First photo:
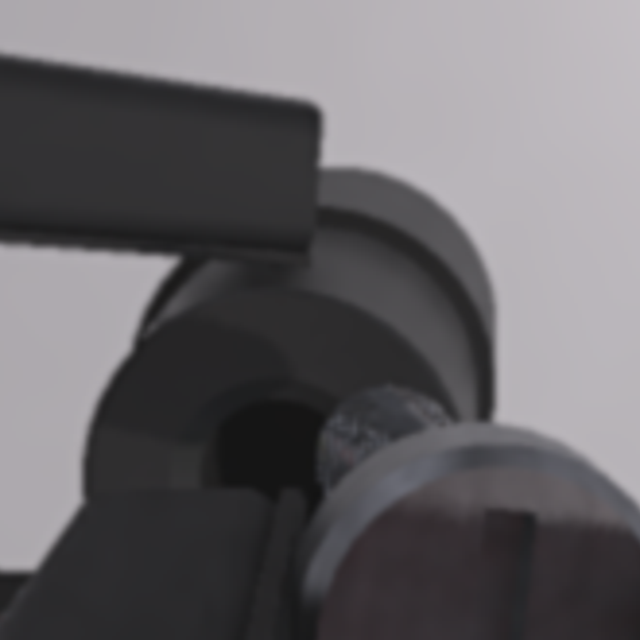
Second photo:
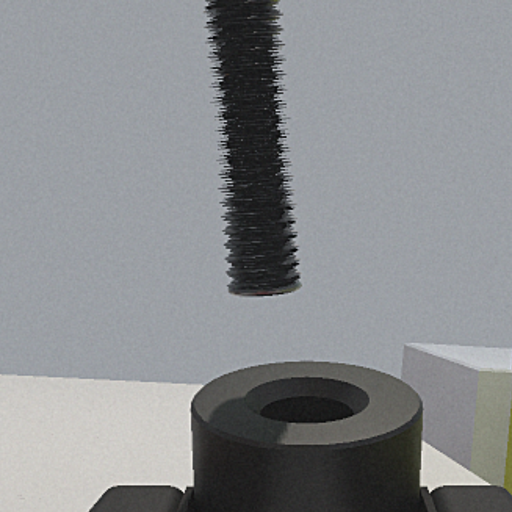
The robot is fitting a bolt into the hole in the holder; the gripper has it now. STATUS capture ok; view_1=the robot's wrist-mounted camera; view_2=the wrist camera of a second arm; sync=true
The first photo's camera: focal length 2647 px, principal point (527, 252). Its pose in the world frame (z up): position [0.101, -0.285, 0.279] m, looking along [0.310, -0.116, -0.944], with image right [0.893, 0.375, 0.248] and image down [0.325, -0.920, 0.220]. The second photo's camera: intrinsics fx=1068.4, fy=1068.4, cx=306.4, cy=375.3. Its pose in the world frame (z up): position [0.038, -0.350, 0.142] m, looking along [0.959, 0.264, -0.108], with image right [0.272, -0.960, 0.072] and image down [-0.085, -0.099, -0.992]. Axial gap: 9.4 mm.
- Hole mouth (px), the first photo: (275, 481)
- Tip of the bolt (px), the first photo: (386, 454)
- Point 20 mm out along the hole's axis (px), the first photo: (243, 563)
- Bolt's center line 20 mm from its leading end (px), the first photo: (420, 513)
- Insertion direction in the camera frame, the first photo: [-0.01, -0.13, 0.99]
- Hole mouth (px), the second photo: (306, 398)
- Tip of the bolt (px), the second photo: (265, 290)
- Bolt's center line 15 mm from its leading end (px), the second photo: (253, 143)
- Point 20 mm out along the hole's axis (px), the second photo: (306, 202)
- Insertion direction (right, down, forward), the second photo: [0.00, 0.94, 0.35]
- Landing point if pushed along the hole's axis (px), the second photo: (266, 375)
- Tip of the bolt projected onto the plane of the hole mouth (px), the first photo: (393, 421)
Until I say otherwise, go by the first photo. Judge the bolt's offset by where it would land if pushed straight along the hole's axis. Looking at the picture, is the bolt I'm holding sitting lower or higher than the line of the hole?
higher
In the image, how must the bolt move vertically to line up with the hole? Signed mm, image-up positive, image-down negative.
-3.6 mm
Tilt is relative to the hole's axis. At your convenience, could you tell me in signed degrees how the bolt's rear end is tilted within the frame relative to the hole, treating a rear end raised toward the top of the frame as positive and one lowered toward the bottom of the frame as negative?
+3°
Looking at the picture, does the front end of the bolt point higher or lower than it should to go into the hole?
lower
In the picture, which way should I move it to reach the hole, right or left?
left
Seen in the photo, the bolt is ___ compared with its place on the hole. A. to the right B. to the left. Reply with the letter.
A
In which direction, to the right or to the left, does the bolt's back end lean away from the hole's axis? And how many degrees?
7 degrees right
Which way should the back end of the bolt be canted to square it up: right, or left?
It should be canted left.
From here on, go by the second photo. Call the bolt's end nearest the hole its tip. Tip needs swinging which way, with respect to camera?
Away from the camera.
